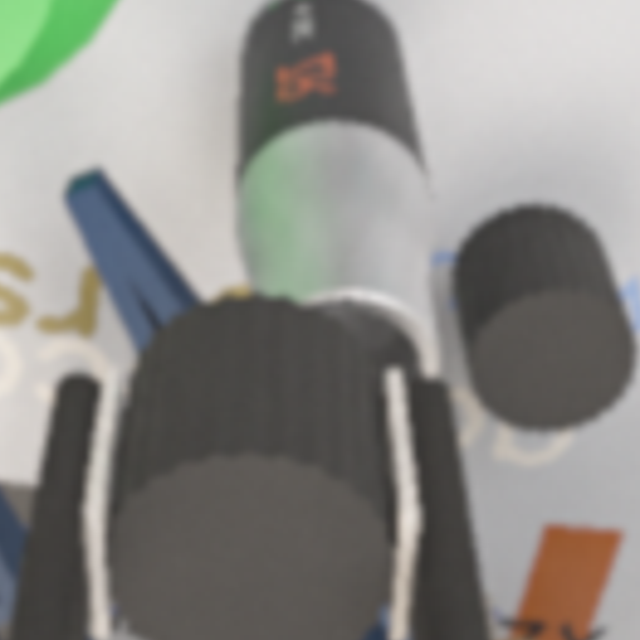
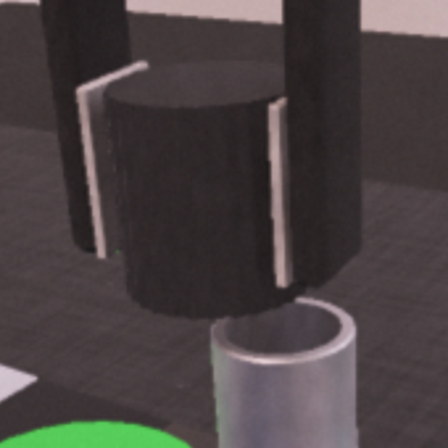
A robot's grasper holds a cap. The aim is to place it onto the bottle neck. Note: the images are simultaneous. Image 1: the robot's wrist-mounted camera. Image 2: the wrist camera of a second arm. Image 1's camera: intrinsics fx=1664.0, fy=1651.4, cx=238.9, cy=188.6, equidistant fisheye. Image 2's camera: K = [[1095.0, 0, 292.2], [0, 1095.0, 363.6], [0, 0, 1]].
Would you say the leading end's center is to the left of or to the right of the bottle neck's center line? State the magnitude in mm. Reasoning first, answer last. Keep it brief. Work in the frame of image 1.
Leading end at x=254, y=401, bottle neck at x=345, y=375
Gap along the axis ≈ 5.5 mm
Pushed straight on, it lands at x=254, y=372
Its miss has a component of 90.7 px to the left
Scale that way ≈ 9.49 px/mm
Offset = 90.7 / 9.49 = 9.6 mm
Final answer: Left, 9.6 mm

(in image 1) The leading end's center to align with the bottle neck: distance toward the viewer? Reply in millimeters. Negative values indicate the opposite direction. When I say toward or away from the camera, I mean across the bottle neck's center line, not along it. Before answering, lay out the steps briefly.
Image 1: leading end at x=254, y=401, bottle neck at x=345, y=375
Image 2: leading end at x=220, y=280, bottle neck at x=282, y=326
Let g be the gap along the axis, d the offset away from image 1's camera, and s the offset to the right in image 1
s ≈ -9.6 mm
In image 1 it looks 2.1 mm out along the axis: 0.56 g + 0.83 d + 0.04 s = 2.1
In image 2 it looks 6.9 mm out along the axis: 0.9 g - 0.41 d - 0.18 s = 6.9
Solving: g = 5.4 mm, d = -0.7 mm
Final answer: -0.7

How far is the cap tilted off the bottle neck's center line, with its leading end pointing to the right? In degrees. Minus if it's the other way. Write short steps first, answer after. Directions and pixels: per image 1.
Leading end at x=254, y=401
20 mm back along its center line: x=250, y=519
If it were straight, that would be at x=253, y=522
The difference has a component of 2.8 px to the left
At about 10.8 px/mm, that's 2.8 / 10.8 = 0.3 mm
Its tail end leans asin(0.3 / 20) = 1° that way, so its leading end points to the right
Final answer: 1
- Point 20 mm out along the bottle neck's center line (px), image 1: x=353, y=489
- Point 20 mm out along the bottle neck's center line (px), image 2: x=276, y=190
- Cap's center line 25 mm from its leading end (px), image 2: x=207, y=103
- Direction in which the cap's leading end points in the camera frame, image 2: [0.04, 0.89, 0.46]
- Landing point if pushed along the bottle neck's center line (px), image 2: x=223, y=315

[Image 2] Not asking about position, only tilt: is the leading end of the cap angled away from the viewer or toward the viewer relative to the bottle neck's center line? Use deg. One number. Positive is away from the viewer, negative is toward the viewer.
-1
